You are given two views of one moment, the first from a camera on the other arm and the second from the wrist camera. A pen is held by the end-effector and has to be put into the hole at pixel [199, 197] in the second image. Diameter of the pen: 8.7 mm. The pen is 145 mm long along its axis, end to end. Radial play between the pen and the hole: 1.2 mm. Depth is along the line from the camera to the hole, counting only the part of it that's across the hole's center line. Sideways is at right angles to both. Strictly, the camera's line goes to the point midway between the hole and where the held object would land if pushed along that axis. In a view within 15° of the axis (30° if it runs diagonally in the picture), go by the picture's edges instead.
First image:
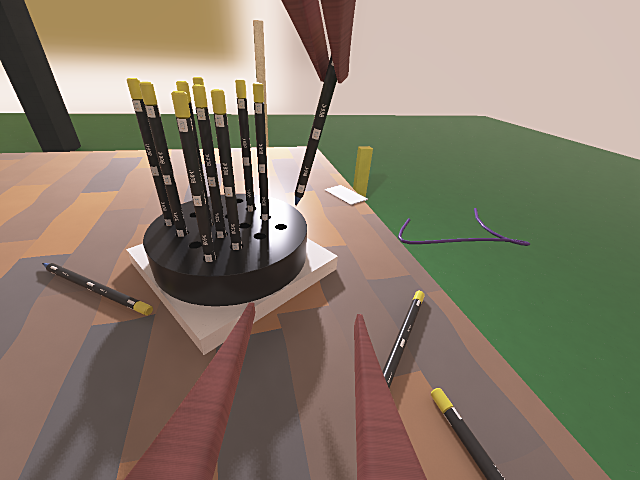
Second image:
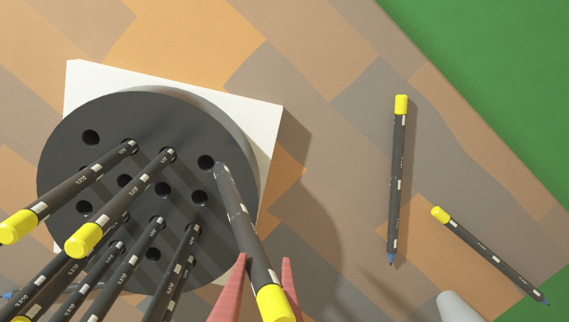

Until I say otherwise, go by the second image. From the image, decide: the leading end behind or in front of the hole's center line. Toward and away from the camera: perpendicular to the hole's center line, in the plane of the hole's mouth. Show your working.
The second image: leading end at (217, 161), hole at (199, 197)
The first image: leading end at (295, 206), hole at (260, 235)
Let g be the gap along the axis, d the offset away from the second image's camera, and s the offset to the right in the second image
s ≈ -0.6 mm
In the second image it looks -23.9 mm out along the axis: 0.42 g + 0.91 d = -23.9
In the first image it looks 26.0 mm out along the axis: 0.84 g - 0.17 d - 0.51 s = 26.0
Solving: g = 23.1 mm, d = -36.9 mm
Final answer: in front
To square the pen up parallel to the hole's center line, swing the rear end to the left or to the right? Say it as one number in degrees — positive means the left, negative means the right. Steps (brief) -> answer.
Leading end at (217, 161)
50 mm back along its center line: (230, 194)
If it were straight, that would be at (201, 192)
The difference has a component of 26.2 px to the right
At about 2.07 px/mm, that's 26.2 / 2.07 = 12.7 mm
Its rear end leans asin(12.7 / 50) = 15° that way, so its leading end points to the left
Final answer: +15
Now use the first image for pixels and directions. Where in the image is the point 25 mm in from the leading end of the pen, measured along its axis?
(301, 184)
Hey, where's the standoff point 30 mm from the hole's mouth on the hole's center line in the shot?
(258, 207)
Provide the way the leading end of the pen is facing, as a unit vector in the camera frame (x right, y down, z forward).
[-0.27, 0.70, 0.66]
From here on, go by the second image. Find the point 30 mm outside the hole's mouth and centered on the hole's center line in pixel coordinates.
(189, 216)
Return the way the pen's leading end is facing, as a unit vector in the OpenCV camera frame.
[-0.27, -0.31, 0.91]
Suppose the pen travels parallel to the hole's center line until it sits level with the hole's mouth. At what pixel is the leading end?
(222, 151)
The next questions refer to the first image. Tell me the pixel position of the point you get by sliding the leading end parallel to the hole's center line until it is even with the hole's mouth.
(295, 227)
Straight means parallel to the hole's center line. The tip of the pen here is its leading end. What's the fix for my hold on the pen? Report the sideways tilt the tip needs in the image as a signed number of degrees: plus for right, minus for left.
11°
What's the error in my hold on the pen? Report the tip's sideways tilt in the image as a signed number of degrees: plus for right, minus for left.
-11°
